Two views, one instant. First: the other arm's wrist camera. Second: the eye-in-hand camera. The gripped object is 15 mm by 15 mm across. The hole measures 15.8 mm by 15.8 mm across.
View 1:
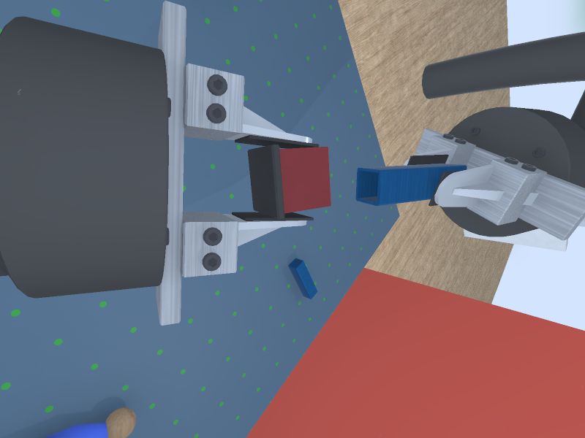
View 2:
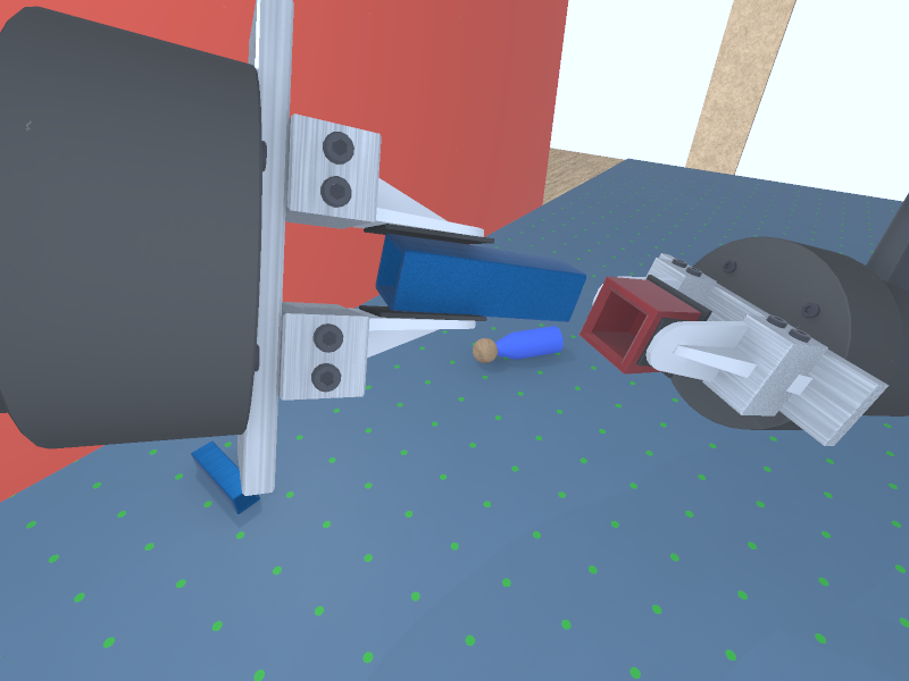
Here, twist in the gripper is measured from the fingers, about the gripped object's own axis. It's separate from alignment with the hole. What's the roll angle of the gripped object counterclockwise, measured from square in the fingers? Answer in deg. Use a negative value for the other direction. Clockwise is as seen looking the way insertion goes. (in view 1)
-19

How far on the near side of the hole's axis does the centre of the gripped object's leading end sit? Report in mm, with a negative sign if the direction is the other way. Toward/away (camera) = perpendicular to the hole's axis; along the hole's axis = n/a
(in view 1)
7

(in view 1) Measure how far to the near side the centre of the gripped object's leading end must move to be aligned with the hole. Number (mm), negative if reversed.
-7

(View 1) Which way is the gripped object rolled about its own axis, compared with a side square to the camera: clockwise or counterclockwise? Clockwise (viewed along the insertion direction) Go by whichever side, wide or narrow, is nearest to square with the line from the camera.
counterclockwise

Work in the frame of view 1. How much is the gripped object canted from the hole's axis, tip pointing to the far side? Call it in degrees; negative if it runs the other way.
1

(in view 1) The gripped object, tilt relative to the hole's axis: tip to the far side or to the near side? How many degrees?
far side, 1°
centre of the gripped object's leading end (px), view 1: [367, 186]
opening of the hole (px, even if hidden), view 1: [314, 176]
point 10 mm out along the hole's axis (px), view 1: [334, 174]
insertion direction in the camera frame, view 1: [-0.88, 0.15, -0.44]
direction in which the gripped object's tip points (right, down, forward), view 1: [-0.90, 0.11, -0.43]
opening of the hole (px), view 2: [614, 324]
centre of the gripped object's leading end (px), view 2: [562, 289]
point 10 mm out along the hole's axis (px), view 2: [591, 323]
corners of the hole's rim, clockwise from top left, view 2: [608, 290], [643, 315], [620, 358], [588, 331]
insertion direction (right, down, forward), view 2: [0.87, 0.00, 0.49]
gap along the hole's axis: 21 mm
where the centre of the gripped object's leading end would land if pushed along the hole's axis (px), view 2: [612, 293]
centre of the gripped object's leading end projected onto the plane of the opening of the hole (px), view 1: [326, 191]

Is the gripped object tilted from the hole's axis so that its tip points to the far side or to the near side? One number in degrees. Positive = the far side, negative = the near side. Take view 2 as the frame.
-1
